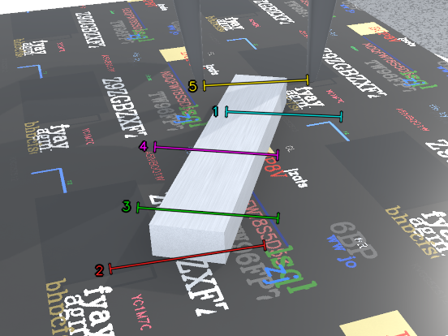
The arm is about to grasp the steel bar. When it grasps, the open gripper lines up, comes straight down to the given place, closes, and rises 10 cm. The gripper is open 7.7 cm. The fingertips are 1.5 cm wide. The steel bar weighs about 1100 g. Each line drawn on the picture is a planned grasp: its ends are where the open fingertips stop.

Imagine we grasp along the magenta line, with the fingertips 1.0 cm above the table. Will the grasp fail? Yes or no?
No
